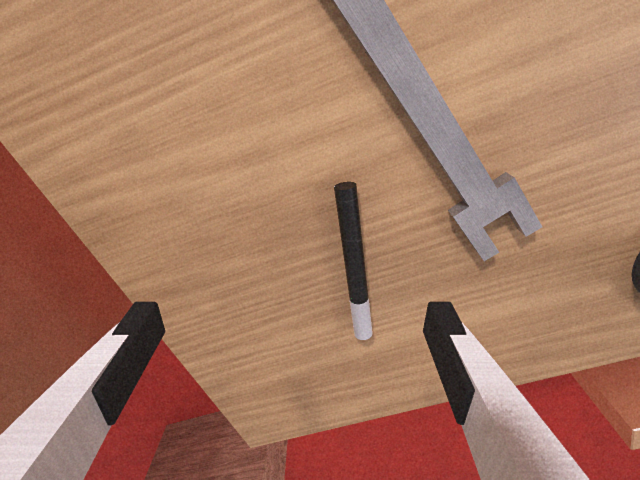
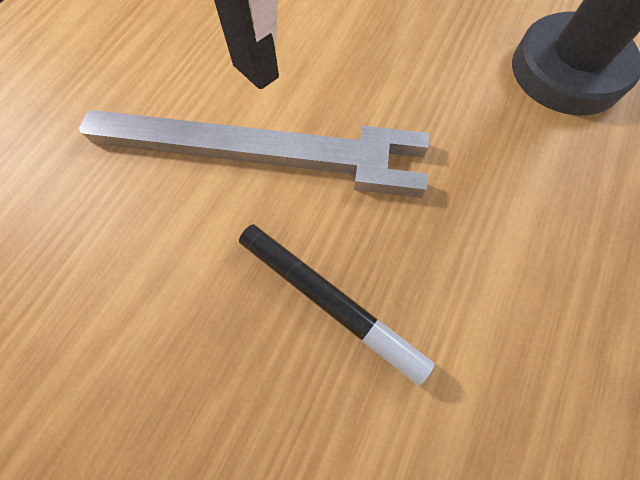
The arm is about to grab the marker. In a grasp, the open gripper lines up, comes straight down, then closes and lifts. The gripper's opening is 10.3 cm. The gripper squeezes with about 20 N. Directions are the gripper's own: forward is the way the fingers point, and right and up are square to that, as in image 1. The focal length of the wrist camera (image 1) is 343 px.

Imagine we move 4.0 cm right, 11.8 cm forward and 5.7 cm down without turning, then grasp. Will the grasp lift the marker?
No.
